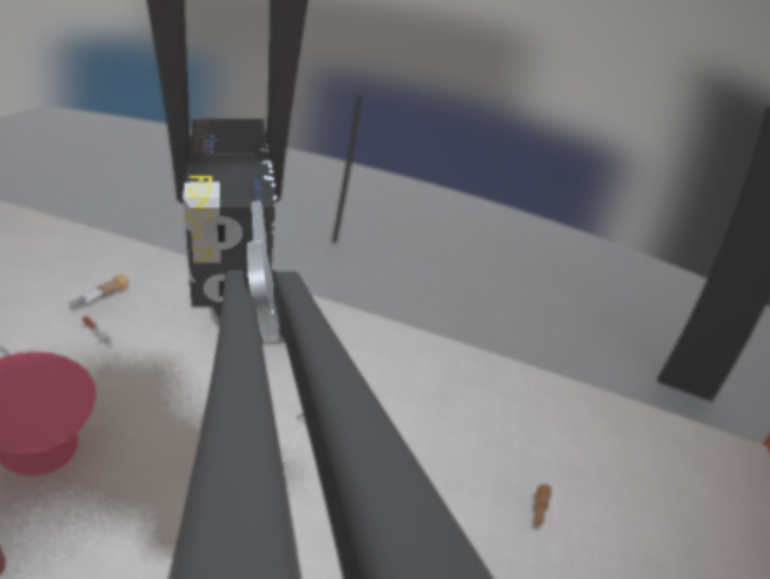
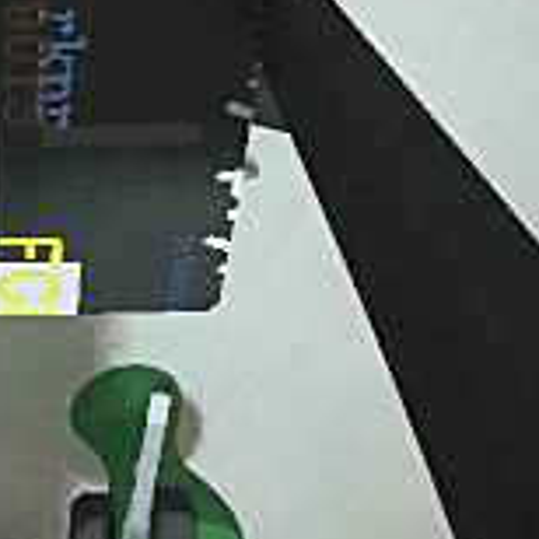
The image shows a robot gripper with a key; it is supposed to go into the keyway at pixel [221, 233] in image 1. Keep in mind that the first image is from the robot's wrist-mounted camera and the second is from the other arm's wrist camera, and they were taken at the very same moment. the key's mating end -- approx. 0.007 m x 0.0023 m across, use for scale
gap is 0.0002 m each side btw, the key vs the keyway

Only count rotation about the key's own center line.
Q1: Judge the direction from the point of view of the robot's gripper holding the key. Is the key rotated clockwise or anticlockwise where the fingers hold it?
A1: anticlockwise

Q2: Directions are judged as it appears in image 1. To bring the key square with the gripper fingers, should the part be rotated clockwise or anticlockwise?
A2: clockwise
